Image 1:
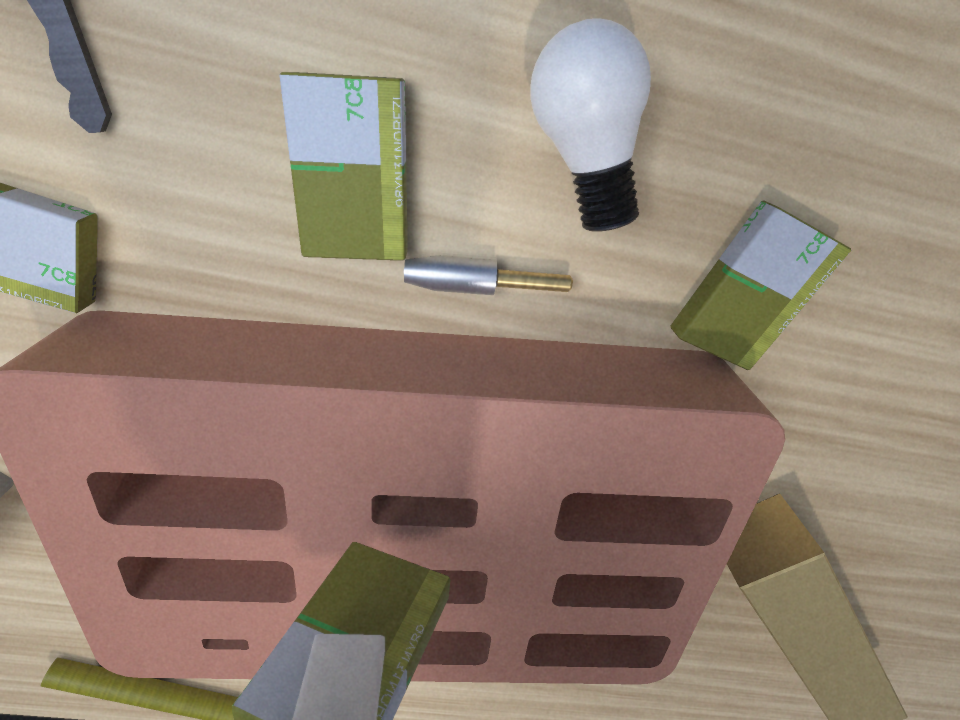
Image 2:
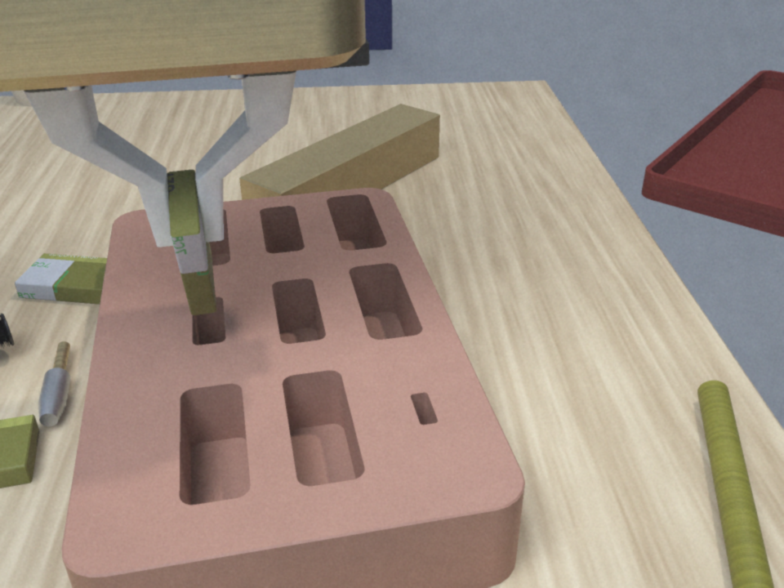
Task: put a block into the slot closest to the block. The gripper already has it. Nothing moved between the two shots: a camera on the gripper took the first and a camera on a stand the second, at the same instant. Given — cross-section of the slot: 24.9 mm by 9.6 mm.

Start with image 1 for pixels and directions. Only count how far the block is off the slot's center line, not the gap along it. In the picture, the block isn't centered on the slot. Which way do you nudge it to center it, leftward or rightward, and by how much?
Rightward, 4.2 mm

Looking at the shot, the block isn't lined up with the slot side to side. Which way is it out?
Left

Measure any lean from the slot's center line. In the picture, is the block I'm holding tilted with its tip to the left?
No
